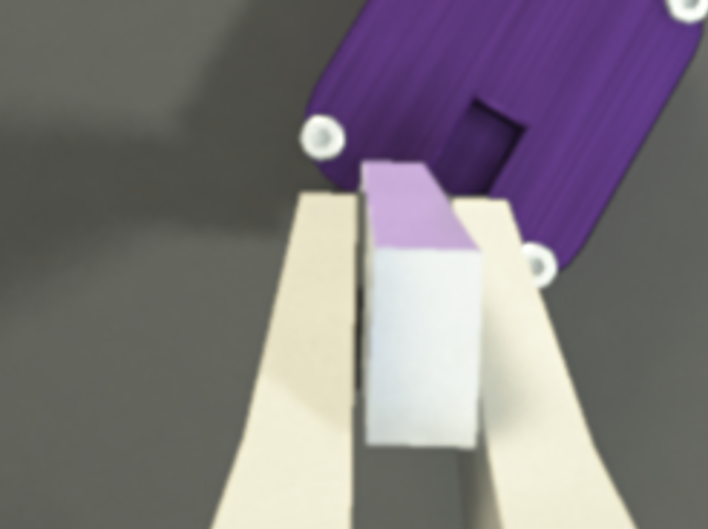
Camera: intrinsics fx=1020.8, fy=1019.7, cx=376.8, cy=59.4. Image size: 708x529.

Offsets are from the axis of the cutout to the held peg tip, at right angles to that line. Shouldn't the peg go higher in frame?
Yes
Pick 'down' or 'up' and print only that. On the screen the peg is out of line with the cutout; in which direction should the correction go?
up
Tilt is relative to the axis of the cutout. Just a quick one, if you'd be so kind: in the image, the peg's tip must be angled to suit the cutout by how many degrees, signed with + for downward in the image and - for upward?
+6°
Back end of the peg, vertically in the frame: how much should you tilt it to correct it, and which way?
6°, up
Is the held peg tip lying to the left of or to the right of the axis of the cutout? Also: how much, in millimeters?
left, 13.1 mm
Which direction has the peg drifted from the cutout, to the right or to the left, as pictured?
It has drifted to the left.
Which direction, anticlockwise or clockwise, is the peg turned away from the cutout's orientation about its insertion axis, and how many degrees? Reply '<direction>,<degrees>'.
anticlockwise,29
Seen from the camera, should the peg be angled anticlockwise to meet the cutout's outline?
No
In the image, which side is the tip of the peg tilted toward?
Left
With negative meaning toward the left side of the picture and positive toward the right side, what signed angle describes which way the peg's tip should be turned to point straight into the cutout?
+3°
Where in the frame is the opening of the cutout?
(474, 158)
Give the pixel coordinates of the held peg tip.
(390, 217)
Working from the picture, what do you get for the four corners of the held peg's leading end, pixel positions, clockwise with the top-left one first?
(362, 162), (422, 164), (418, 272), (358, 270)
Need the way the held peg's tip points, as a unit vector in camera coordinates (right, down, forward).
[-0.03, -0.01, 1.00]
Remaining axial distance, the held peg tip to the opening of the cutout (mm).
Can't tell exactly when looking along the axis: about 0 to 16 mm. A look from the side would help.
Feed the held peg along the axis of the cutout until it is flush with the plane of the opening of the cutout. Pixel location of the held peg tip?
(390, 216)
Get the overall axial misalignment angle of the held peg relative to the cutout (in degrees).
7°
